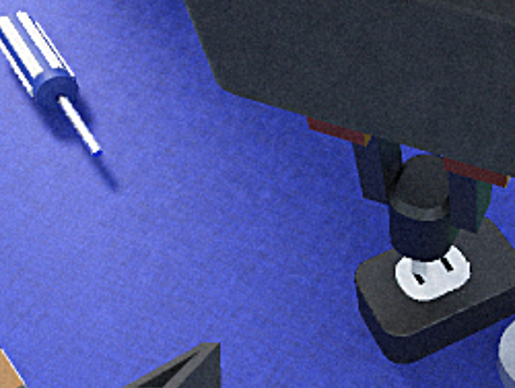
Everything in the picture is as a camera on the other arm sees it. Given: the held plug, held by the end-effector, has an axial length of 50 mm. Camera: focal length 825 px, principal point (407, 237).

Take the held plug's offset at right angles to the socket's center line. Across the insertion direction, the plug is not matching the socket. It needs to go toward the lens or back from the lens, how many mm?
Toward the lens, 2 mm.

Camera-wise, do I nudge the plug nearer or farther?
nearer

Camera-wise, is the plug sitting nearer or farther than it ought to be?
farther

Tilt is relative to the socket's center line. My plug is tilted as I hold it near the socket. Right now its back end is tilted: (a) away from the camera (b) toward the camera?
b

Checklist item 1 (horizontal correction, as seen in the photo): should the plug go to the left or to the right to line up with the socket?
Right

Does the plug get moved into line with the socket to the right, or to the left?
right

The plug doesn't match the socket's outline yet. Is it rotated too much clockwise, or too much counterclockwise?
It's rotated too much counterclockwise.

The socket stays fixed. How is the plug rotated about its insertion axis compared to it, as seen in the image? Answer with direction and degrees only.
counterclockwise 39.5 degrees
